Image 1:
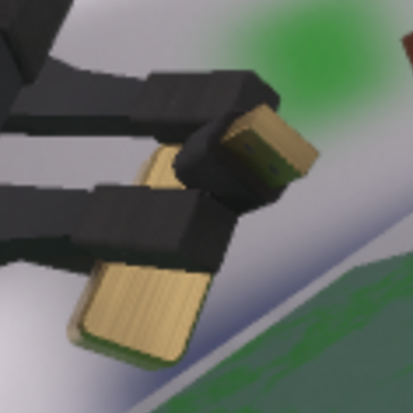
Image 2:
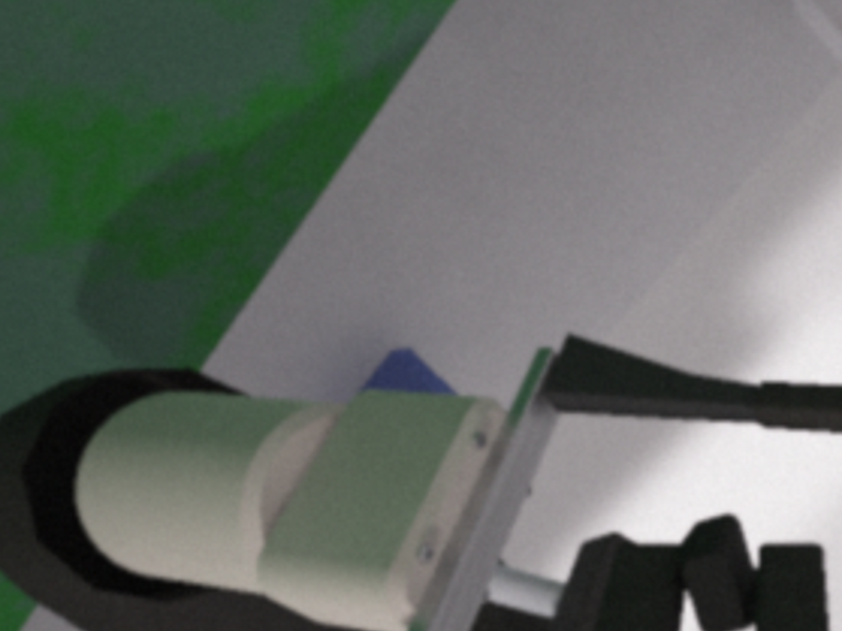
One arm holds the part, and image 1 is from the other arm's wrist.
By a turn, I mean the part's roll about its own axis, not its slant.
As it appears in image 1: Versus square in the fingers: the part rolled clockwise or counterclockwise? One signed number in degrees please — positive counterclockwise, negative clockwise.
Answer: -16.2

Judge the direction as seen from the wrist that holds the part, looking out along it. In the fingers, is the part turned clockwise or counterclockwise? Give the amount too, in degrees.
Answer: counterclockwise, 16.2°

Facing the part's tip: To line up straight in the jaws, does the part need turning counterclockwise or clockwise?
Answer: counterclockwise

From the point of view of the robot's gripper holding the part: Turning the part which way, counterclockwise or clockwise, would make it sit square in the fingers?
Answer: clockwise
